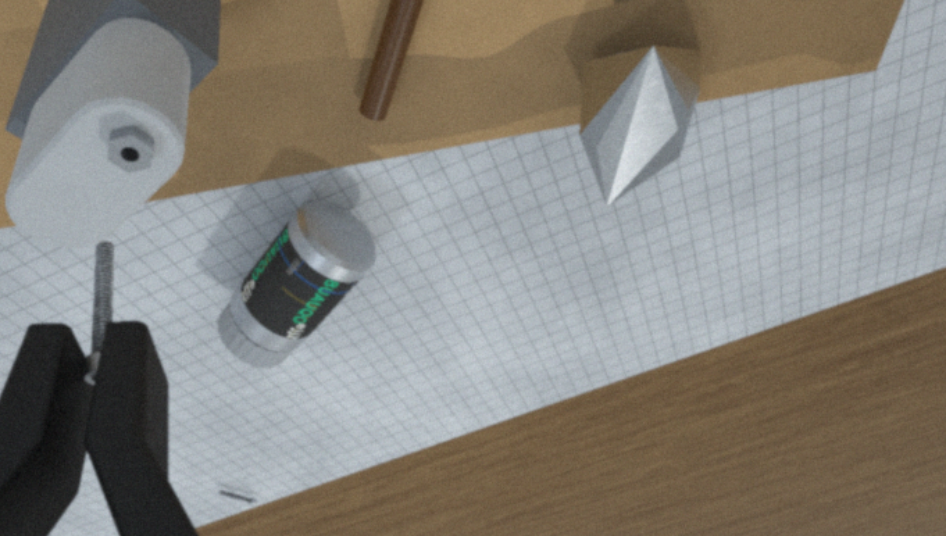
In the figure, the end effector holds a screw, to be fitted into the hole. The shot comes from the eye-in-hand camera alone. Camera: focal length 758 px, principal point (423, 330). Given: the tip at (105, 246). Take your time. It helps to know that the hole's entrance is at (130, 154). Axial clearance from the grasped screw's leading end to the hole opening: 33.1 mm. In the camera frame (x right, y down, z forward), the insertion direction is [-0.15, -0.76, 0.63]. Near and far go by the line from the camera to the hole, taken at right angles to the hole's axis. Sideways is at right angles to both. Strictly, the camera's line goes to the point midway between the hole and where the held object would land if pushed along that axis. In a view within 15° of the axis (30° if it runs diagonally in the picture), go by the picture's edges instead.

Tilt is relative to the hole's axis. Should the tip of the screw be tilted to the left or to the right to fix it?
The tip should be tilted to the right.

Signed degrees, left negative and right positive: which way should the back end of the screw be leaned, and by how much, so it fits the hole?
-5°

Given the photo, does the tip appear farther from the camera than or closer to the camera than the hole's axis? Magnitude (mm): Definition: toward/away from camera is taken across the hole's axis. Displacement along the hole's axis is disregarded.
6.3 mm closer

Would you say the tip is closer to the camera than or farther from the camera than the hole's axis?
closer

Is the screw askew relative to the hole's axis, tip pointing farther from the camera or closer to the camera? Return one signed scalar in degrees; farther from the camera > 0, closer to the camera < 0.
-2

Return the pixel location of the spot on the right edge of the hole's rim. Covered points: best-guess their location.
(139, 156)

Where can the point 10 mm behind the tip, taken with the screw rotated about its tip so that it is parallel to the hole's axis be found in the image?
(97, 290)
